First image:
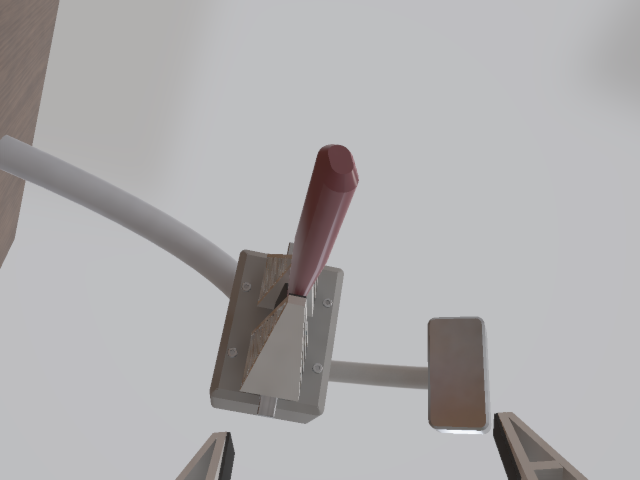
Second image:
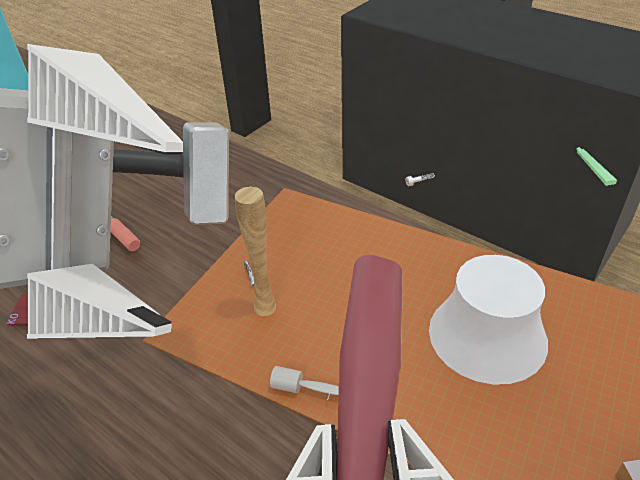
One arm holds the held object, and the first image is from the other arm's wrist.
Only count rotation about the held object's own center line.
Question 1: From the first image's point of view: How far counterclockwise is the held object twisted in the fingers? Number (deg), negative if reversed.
+19

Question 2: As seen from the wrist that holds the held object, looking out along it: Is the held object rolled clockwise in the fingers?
Yes

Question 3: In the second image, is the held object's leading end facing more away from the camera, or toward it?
Away

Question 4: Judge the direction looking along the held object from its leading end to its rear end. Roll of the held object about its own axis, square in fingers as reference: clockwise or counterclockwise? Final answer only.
Counterclockwise

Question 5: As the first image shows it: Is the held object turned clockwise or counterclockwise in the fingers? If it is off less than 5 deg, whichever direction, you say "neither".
Counterclockwise
